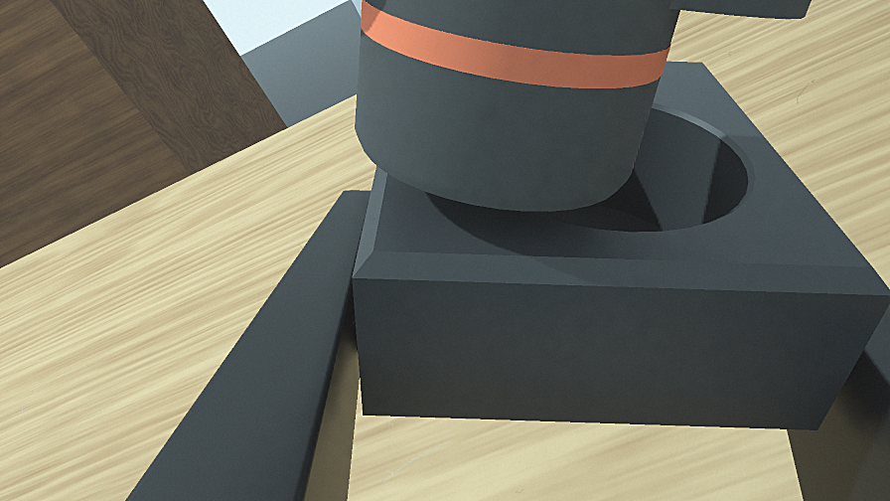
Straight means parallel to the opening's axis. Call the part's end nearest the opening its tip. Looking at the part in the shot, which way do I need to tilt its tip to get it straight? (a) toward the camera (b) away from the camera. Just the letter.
b
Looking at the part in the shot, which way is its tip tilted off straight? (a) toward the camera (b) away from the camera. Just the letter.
a
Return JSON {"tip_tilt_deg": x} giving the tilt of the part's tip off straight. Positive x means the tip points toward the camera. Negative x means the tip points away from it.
{"tip_tilt_deg": 7}
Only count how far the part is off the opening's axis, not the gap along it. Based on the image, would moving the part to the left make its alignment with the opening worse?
Yes
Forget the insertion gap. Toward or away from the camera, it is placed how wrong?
Too much toward the camera
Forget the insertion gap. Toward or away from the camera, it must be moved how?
Away from the camera
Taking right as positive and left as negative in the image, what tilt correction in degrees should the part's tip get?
5°
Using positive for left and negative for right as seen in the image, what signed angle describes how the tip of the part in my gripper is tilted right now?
5°
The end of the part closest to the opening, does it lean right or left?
It leans left.
